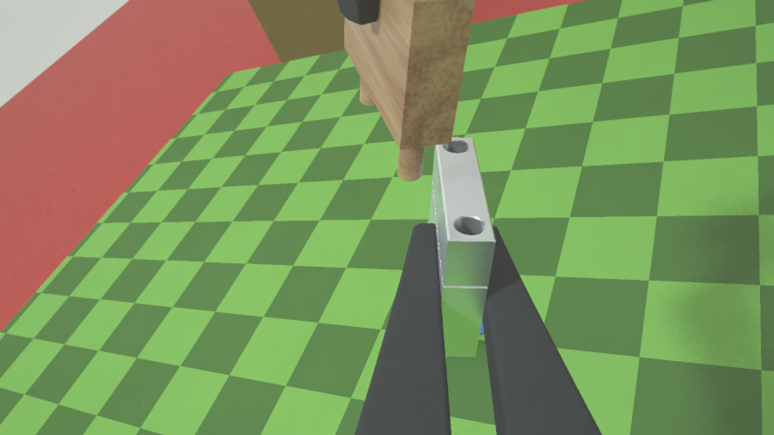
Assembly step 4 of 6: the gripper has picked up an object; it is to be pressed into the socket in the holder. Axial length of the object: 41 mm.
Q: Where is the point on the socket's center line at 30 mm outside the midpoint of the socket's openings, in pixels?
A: [477, 53]
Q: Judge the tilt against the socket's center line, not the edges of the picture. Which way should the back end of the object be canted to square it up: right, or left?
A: It should be canted left.
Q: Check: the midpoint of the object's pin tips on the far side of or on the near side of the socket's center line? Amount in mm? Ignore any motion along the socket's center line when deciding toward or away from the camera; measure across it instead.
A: far side, 10.8 mm
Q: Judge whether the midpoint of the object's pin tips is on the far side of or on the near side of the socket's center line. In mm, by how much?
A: far side, 10.8 mm
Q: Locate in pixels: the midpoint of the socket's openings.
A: [462, 182]
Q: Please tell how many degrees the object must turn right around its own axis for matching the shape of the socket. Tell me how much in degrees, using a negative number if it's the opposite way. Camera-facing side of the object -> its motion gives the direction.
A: -17.3
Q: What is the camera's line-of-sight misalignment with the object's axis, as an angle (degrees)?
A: 56.9°
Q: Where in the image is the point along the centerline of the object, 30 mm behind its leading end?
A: [397, 10]
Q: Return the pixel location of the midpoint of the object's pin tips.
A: [388, 136]
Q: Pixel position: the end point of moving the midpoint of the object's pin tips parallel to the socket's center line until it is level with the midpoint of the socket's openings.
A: [387, 153]
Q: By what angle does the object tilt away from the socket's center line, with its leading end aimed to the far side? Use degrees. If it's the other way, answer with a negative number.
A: 3.9
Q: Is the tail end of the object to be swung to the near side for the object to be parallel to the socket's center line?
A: no
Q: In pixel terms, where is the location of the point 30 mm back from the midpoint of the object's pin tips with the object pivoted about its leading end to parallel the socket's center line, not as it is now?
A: [390, 6]
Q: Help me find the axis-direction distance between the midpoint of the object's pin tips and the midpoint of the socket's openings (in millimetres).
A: 4.9 mm
